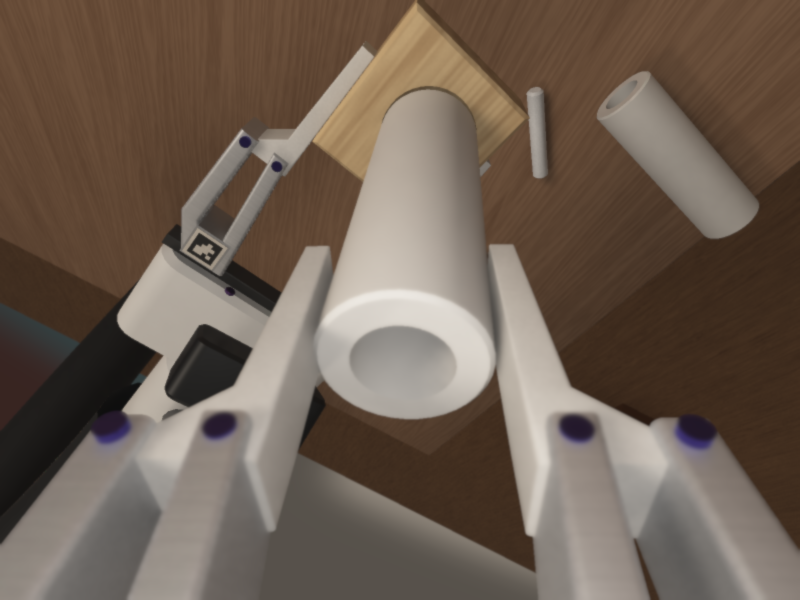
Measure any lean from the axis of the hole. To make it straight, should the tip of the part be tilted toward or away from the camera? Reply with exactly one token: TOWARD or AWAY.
AWAY

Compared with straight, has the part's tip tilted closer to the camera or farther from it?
Closer to the camera.

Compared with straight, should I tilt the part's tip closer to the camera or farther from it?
Farther from the camera.
